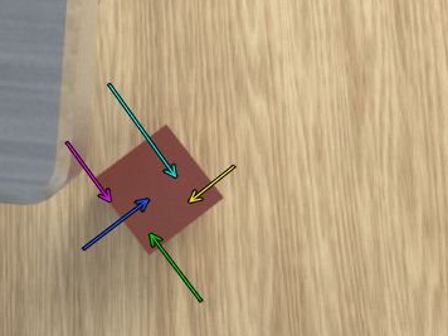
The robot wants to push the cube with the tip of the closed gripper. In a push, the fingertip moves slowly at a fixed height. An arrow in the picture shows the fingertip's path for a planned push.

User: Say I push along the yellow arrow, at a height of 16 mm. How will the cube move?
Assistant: It slides, and turns clockwise by about 20° (seen from above).
